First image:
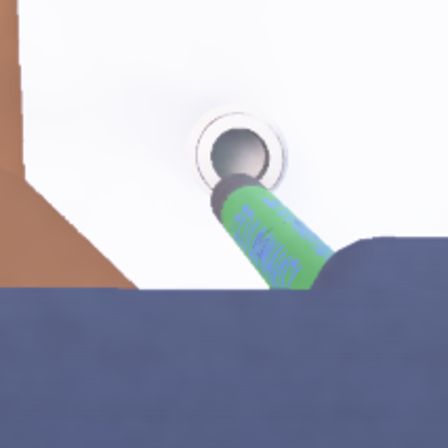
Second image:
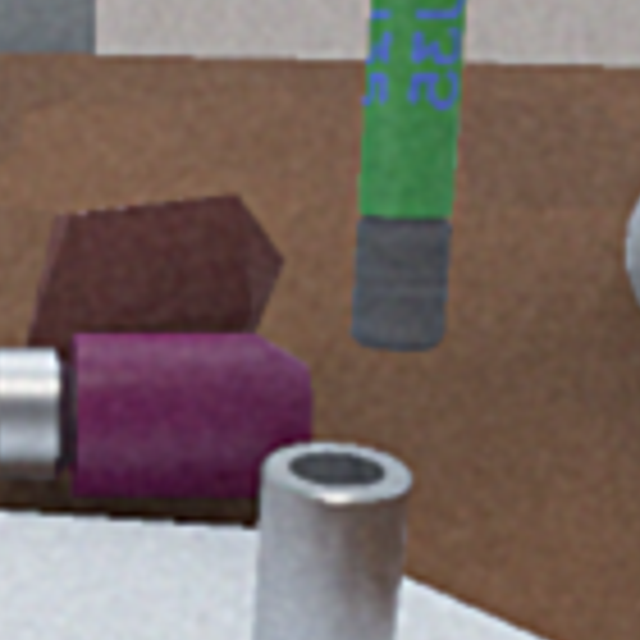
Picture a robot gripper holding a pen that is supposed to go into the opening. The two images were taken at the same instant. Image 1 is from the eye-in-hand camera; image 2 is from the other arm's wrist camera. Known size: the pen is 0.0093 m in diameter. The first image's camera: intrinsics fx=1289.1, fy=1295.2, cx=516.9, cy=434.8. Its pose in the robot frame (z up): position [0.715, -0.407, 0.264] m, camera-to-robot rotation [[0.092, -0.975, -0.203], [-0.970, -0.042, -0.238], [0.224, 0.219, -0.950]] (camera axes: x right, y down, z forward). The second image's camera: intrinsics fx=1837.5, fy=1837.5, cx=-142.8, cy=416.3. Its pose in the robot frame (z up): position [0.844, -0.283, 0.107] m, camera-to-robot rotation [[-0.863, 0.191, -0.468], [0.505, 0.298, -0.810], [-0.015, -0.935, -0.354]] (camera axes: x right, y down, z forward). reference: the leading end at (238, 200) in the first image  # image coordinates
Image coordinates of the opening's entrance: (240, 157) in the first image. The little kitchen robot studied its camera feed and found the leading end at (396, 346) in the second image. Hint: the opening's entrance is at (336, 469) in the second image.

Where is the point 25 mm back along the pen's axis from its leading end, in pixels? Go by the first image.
(265, 230)
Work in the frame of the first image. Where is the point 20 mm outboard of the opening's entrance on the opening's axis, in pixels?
(242, 159)
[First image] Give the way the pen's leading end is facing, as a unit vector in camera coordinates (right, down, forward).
[-0.35, -0.33, 0.88]
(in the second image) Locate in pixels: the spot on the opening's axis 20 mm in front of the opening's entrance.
(352, 284)
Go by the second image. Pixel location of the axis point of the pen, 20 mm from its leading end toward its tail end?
(408, 151)
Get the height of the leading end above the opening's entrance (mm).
12.3
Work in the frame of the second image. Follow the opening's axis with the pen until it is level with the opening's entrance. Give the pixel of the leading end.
(386, 456)
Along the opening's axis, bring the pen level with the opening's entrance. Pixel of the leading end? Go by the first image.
(237, 197)
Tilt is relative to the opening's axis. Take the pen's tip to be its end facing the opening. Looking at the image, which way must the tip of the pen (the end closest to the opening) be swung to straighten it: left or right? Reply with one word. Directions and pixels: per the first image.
right
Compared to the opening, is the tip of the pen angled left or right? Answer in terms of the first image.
Left.
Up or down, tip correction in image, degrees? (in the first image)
Down 7°
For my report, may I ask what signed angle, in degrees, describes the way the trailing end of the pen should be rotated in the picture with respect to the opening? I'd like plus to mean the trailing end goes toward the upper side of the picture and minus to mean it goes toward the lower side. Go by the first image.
+7°
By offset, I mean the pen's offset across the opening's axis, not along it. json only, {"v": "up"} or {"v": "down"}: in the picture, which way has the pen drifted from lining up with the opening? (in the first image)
{"v": "down"}
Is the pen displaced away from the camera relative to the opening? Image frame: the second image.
Yes
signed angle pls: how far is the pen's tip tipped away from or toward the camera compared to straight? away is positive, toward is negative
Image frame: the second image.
-10°
